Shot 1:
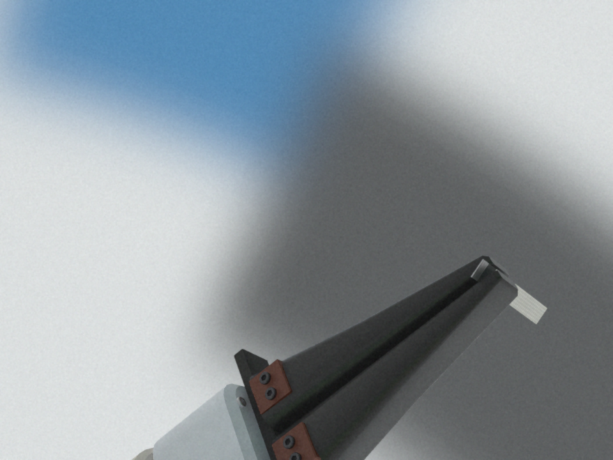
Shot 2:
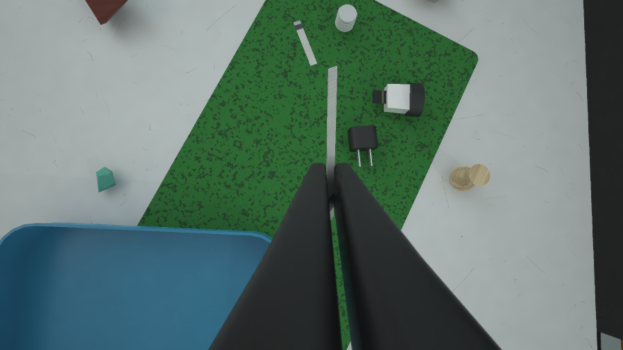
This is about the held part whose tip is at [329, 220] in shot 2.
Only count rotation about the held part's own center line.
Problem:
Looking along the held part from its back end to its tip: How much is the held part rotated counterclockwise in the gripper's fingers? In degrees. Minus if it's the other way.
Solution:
-22
